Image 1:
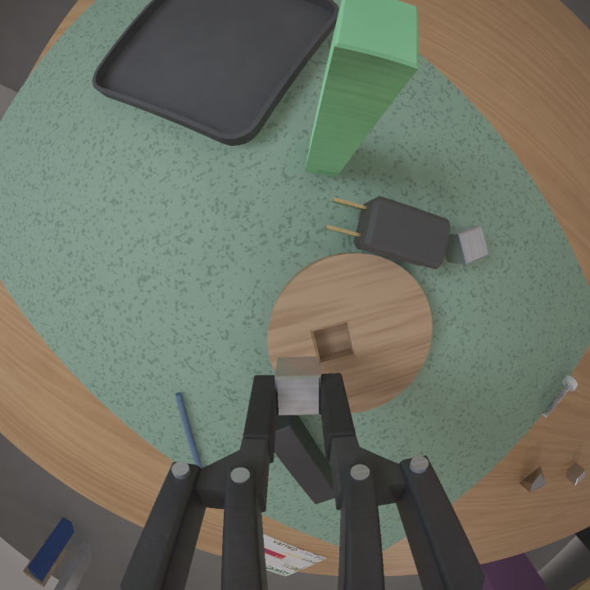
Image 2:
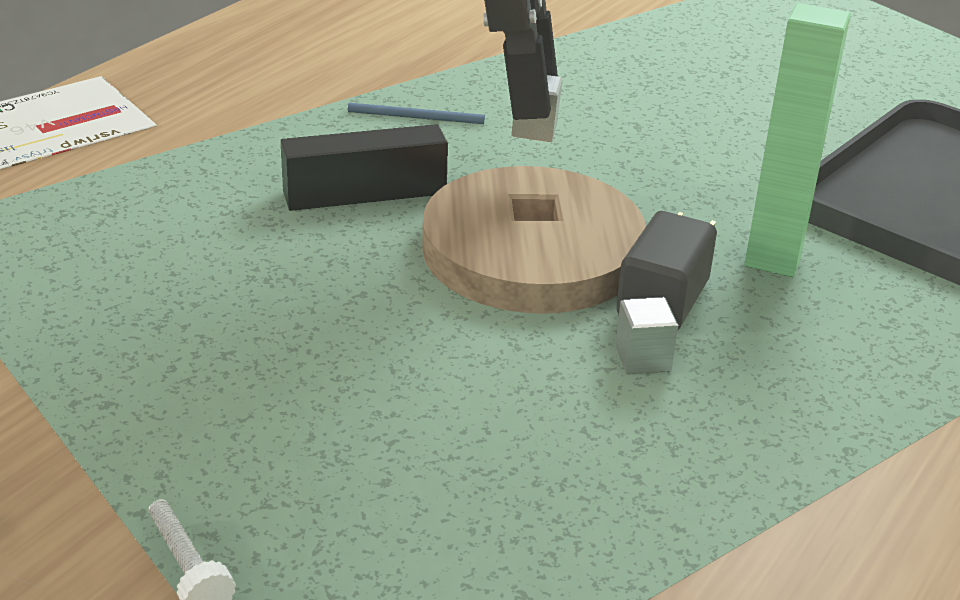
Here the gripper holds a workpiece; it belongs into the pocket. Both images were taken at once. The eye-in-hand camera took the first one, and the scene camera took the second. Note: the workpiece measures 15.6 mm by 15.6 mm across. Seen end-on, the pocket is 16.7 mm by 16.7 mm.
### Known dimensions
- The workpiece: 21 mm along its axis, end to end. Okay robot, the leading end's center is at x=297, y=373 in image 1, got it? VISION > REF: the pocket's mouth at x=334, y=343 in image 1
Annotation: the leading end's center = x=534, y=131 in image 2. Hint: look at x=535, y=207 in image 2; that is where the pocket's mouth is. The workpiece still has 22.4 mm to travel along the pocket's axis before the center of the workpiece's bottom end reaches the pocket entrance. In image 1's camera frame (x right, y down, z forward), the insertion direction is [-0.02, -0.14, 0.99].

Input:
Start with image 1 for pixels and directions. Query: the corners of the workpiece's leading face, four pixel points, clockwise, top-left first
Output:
x=280, y=358, x=315, y=357, x=315, y=388, x=281, y=389
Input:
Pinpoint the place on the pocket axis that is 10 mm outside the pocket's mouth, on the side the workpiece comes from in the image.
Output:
x=337, y=351
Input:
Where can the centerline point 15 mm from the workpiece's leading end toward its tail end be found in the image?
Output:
x=298, y=390
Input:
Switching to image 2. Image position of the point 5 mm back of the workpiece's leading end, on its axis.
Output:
x=535, y=119
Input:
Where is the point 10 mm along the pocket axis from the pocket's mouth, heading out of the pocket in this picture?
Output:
x=536, y=184
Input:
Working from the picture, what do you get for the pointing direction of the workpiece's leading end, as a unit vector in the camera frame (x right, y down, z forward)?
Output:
[-0.08, 0.83, 0.56]
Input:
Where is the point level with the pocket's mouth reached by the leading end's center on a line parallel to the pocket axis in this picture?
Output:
x=530, y=182
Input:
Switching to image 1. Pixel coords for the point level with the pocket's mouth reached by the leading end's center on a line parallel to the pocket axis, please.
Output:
x=296, y=353
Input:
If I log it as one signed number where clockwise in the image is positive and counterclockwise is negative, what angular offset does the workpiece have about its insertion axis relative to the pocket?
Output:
12.7°
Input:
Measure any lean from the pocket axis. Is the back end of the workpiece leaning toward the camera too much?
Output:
Yes
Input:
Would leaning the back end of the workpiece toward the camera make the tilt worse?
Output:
Yes
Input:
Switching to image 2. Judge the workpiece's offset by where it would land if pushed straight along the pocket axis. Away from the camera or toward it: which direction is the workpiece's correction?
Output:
Toward the camera.
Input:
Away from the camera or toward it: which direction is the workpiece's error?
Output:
Away from the camera.
